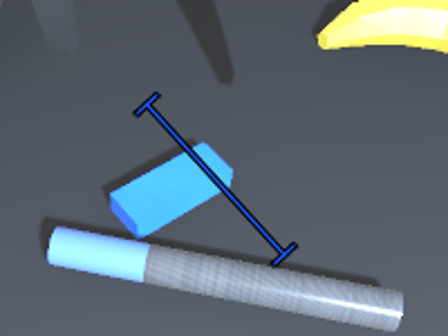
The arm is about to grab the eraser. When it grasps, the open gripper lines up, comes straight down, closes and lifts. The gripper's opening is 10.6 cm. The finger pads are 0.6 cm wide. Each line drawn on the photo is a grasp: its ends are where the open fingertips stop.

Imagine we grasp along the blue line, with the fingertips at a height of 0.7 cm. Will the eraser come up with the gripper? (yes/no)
yes
